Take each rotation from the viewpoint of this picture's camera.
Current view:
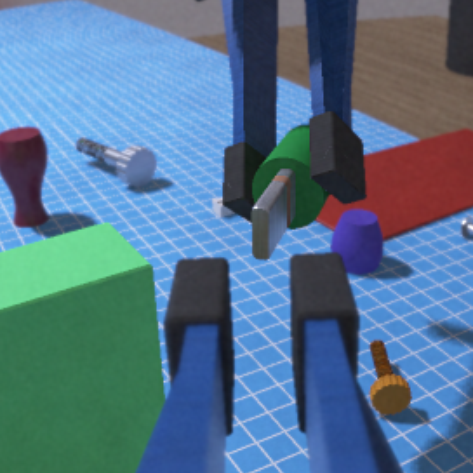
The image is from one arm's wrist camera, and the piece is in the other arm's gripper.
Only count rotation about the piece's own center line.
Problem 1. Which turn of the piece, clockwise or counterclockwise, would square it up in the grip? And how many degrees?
counterclockwise, 26°

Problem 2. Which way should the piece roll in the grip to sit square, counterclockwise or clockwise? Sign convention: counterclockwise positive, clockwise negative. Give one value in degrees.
26
